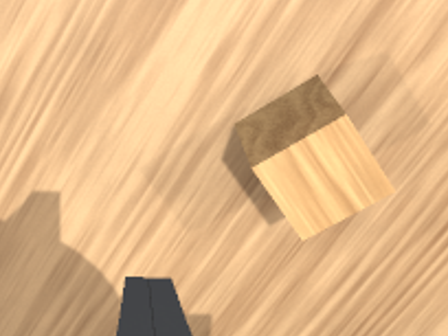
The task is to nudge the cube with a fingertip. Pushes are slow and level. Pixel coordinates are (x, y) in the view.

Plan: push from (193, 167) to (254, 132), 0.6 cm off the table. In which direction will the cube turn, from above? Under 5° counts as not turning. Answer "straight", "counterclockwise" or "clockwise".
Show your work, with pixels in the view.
In the view, it goes mostly right.
The center of mass is at (310, 155). Projected to the push's height, it's at (302, 141).
The push's line passes above the center of mass.
Pushing right, above the center of mass, turns it clockwise.
Answer: clockwise
